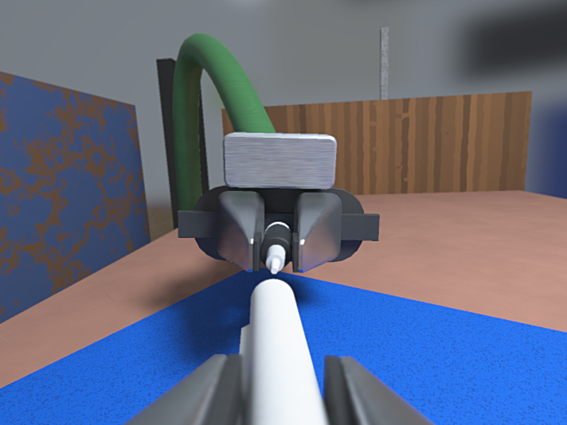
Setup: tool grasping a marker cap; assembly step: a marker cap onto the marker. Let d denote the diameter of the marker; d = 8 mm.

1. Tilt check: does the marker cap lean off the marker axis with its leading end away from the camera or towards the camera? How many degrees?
1.3 degrees towards
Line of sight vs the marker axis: 18.3 degrees
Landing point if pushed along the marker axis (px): [275, 270]
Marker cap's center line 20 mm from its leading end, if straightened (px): [268, 335]
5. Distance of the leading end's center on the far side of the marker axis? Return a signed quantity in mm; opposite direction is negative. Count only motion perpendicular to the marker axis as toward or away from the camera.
-0.3
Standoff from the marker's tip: 26.9 mm
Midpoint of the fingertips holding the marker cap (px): [282, 389]
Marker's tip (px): [274, 270]
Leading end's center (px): [272, 299]
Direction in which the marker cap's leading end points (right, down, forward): [-0.10, -0.14, 0.99]
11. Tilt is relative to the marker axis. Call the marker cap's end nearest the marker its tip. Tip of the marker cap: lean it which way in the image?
Right
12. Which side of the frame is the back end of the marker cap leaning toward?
Right
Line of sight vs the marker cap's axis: 25.0 degrees
